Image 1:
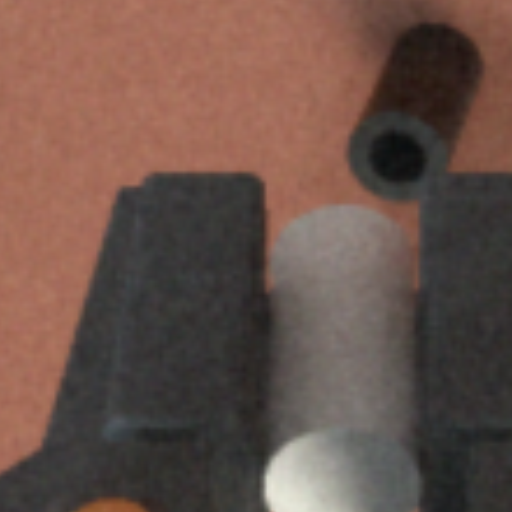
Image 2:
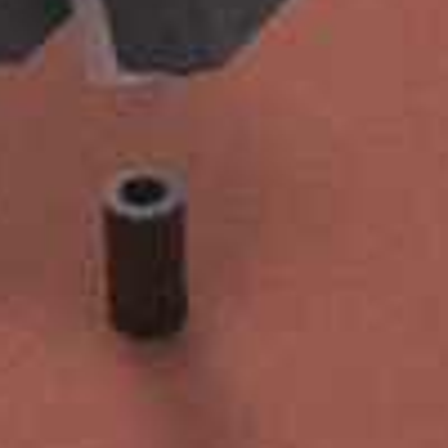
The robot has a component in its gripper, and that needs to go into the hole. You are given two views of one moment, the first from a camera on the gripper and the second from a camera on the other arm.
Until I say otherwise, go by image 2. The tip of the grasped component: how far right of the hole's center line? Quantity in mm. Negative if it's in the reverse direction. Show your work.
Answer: Tip at (151, 104), hole at (143, 191)
Gap along the axis ≈ 12.1 mm
Pushed straight in, it lands at (154, 198)
Its miss has a component of 11.2 px right
Scale that way ≈ 9.57 px/mm
Offset = 11.2 / 9.57 = 1.2 mm
Answer: 1.2
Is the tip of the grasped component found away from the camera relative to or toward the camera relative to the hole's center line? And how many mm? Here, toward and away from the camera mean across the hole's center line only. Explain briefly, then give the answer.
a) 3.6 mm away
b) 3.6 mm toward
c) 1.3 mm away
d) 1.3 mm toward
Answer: Image 2: tip at (151, 104), hole at (143, 191)
Image 1: tip at (343, 226), hole at (397, 158)
Let g be the gap along the axis, d the offset away from image 2's camera, and s the offset to the right in image 2
s ≈ 1.2 mm
In image 2 it looks 8.8 mm out along the axis: 0.79 g + 0.61 d = 8.8
In image 1 it looks -1.8 mm across the axis (right is positive): 0.75 d - 0.66 s = -1.8
Solving: g = 12.2 mm, d = -1.3 mm
Answer: d
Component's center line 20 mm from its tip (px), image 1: (343, 387)
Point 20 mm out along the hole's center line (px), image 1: (340, 290)
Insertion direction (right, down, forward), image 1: [0.23, -0.54, 0.81]
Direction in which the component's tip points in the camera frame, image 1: [0.00, -0.58, 0.81]
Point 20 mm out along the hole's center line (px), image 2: (136, 33)
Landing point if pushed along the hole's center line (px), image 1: (377, 150)
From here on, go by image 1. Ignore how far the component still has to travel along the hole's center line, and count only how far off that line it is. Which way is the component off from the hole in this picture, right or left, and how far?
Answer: Left, 1.8 mm
